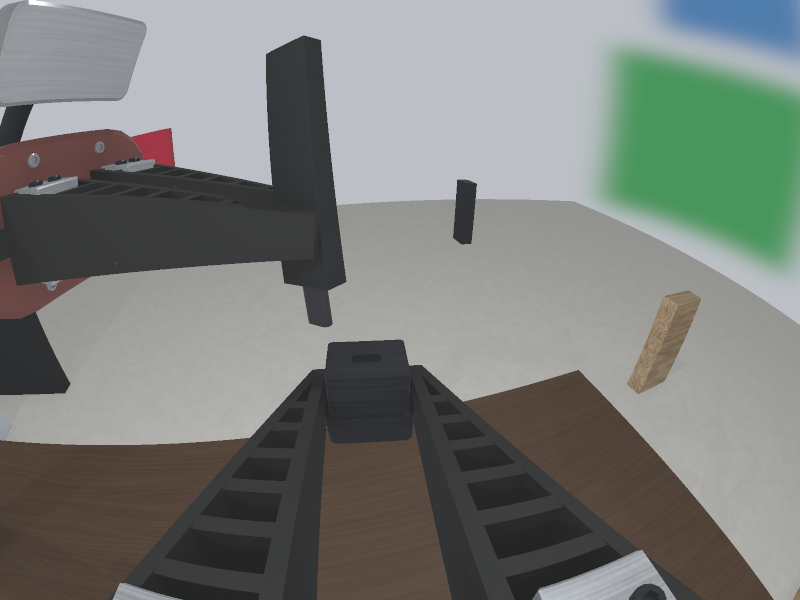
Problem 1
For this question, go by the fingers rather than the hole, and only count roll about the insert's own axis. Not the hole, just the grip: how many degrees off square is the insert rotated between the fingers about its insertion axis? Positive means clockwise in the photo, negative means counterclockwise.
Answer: 29°
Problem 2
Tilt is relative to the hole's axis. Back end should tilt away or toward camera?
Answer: toward
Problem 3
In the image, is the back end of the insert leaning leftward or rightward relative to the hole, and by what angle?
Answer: Leftward, 3°
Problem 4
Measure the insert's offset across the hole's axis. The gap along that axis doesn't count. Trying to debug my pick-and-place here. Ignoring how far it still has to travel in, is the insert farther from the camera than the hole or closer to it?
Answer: Farther
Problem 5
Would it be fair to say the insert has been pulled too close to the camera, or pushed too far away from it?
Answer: pushed
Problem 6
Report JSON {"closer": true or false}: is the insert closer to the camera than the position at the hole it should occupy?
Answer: {"closer": false}
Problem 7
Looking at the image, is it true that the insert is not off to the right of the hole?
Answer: Yes
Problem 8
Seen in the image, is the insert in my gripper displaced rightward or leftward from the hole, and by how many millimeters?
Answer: Leftward, 12 mm
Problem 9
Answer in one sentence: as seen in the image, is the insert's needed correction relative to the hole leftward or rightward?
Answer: Its needed correction is rightward.
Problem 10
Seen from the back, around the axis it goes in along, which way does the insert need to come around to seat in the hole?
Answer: Counterclockwise
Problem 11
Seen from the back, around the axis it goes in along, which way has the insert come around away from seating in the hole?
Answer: Clockwise
